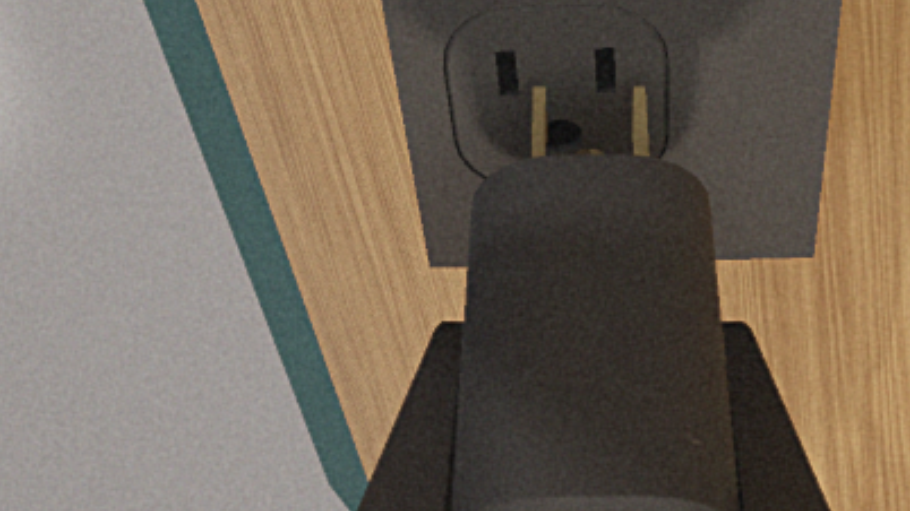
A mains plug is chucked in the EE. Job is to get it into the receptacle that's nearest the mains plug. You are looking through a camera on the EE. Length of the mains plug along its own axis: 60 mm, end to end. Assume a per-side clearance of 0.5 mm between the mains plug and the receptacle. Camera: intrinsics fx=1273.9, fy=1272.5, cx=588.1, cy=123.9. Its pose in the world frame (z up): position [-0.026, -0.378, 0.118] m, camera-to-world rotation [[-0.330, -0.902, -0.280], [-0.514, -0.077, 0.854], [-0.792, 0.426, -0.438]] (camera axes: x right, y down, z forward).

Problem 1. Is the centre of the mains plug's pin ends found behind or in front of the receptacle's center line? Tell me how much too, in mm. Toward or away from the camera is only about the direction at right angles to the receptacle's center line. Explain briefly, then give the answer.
Leading end at (589, 128), receptacle at (558, 102)
Gap along the axis ≈ 2.2 mm
Pushed straight in, it lands at (589, 117)
Its miss has a component of 14.8 px away from the viewer
Scale that way ≈ 5.73 px/mm
Offset = 14.8 / 5.73 = 2.6 mm
Answer: Behind, 2.6 mm
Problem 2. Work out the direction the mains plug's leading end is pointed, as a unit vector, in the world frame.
[0.48, 0.64, -0.60]
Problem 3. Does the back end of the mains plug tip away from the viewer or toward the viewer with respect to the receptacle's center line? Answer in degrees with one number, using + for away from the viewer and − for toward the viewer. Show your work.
If it were straight, the mains plug would be seen about 41° from end-on
It's seen about 48° from end-on
Its back end leans 48 - 41 = 7° away from the viewer, so its leading end points toward the viewer
Answer: 7
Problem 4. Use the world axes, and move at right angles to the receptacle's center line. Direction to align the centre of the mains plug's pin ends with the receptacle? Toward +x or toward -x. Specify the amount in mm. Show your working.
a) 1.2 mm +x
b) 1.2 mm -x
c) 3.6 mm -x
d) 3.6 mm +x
Move to the right ≈ -4.1 mm, along [-0.34, -0.50, -0.79]
Move away from the viewer ≈ -2.6 mm, along [-0.86, 0.51, 0.05]
x: -4.1 × -0.34 + -2.6 × -0.86 = 3.6 mm
Answer: d
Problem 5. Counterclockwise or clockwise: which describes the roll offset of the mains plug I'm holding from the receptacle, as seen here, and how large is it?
Clockwise, 2°.
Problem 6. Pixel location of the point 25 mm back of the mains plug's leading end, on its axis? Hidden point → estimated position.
(591, 284)
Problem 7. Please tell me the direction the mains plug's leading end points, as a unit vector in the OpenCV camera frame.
[-0.01, -0.74, 0.67]
